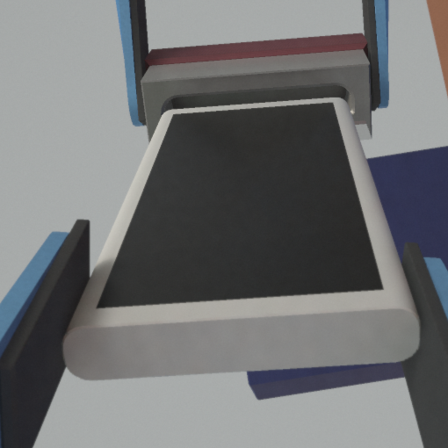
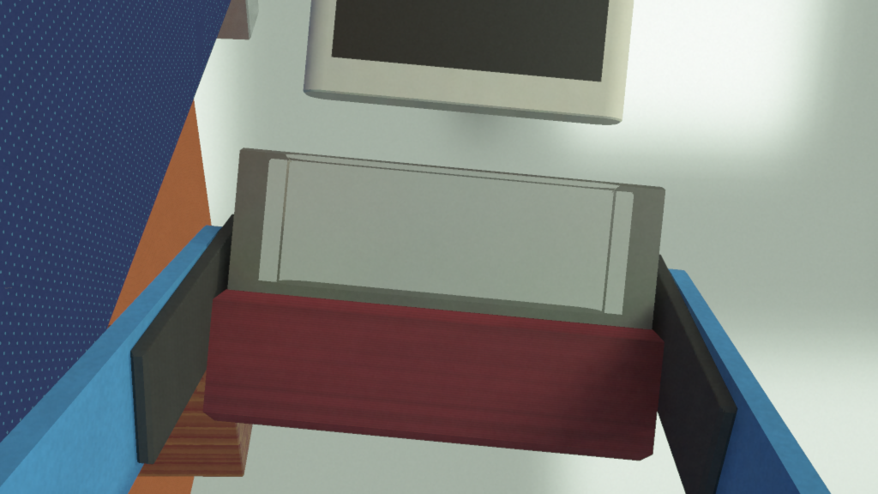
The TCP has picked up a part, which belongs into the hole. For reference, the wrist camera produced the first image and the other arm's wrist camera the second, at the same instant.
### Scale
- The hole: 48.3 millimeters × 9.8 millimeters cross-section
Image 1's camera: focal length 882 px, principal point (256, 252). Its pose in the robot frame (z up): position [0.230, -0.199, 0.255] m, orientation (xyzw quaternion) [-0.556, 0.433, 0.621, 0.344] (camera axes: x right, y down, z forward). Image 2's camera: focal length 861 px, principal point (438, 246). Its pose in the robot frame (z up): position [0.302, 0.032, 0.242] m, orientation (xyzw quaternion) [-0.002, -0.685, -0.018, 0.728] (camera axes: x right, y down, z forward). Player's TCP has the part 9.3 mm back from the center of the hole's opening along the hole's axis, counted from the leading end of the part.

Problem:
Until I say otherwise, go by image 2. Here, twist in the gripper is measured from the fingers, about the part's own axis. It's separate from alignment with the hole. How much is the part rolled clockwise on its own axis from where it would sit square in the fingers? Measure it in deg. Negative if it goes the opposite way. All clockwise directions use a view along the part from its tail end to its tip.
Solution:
-9

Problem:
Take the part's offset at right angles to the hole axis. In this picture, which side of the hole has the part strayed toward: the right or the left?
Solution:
It has strayed toward the right.

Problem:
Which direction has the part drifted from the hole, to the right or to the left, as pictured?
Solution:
It has drifted to the right.

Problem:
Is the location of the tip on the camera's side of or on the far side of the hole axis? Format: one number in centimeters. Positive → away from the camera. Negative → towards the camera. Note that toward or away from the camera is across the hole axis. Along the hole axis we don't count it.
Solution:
-0.02

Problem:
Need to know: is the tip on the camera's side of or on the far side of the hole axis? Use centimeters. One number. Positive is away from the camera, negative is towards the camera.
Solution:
-0.02
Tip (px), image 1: (254, 119)
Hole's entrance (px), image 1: (257, 110)
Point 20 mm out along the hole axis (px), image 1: (256, 132)
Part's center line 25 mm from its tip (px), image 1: (252, 148)
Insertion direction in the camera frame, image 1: [0.02, -0.40, 0.92]
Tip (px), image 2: (462, 108)
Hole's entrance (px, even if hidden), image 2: (452, 171)
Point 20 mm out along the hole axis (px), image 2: (464, 35)
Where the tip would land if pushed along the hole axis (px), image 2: (456, 171)
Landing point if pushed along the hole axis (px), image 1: (255, 110)
